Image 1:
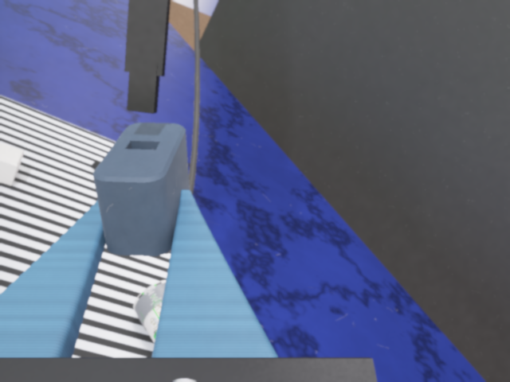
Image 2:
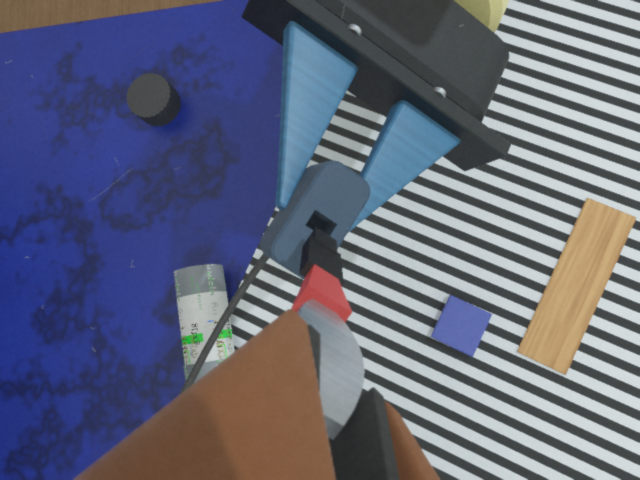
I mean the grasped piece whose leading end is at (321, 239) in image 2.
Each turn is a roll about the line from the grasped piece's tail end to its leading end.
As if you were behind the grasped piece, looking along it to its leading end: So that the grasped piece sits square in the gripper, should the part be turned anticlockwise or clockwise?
clockwise
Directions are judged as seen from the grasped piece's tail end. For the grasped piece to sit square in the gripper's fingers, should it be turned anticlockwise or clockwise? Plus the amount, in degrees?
clockwise, 13°
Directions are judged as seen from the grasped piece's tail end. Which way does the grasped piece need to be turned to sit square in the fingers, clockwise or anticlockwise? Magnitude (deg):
clockwise, 13°
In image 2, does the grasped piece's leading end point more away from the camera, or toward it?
away
